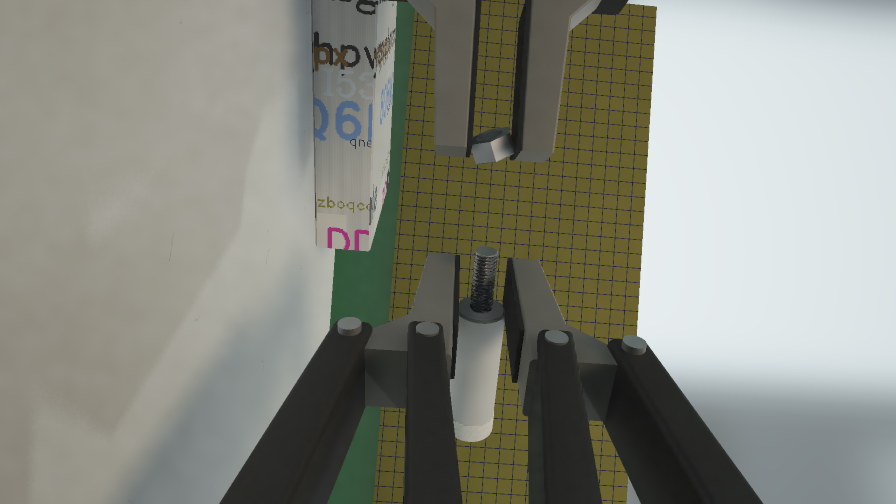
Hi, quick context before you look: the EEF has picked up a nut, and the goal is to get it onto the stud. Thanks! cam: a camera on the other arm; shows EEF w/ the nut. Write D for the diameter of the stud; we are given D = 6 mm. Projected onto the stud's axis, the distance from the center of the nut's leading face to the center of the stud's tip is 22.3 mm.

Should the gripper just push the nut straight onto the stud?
No. Swing the nut's tail end 21.1 degrees to the right and 2.3 degrees away from the viewer, pivoting on its leading end. Shift the nut 6 mm toward the viewer. Then slide it straight on.
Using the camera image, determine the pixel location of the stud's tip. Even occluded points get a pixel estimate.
(486, 251)
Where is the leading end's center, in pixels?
(495, 155)
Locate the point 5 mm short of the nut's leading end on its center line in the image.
(489, 136)
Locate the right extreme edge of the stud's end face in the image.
(498, 252)
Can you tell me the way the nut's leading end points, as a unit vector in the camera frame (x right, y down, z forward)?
[0.31, 0.85, 0.42]
